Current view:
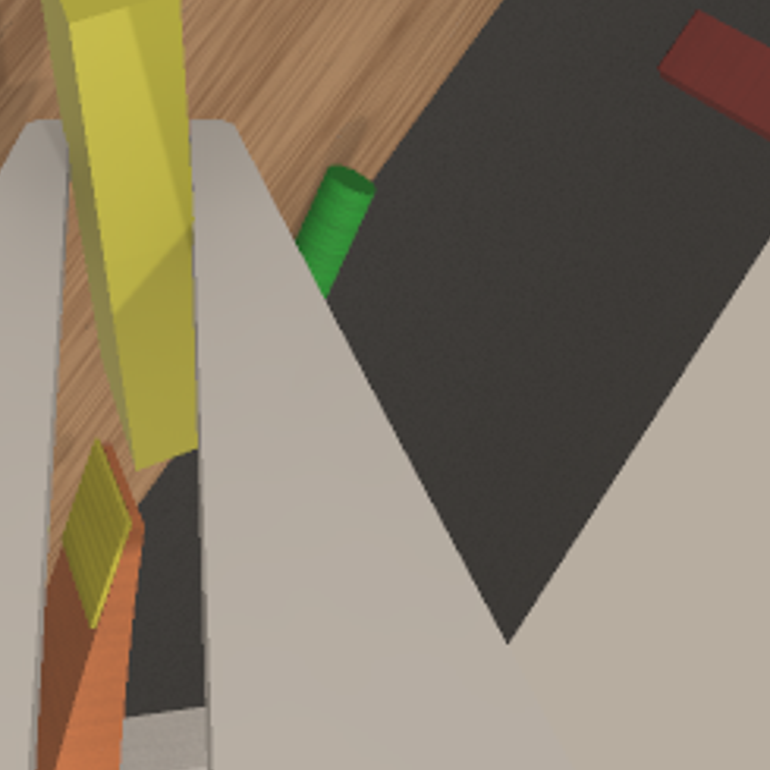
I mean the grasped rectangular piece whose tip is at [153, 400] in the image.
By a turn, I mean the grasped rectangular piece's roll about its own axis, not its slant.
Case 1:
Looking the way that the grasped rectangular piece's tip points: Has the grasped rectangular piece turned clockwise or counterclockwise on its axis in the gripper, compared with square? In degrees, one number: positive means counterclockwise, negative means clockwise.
18
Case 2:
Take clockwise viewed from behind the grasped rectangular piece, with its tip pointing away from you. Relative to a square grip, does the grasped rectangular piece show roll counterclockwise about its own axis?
Yes
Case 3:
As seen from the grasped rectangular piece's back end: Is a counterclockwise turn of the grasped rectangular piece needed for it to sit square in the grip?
No
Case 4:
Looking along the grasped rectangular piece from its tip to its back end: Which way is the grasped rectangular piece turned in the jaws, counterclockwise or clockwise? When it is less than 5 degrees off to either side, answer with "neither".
Clockwise
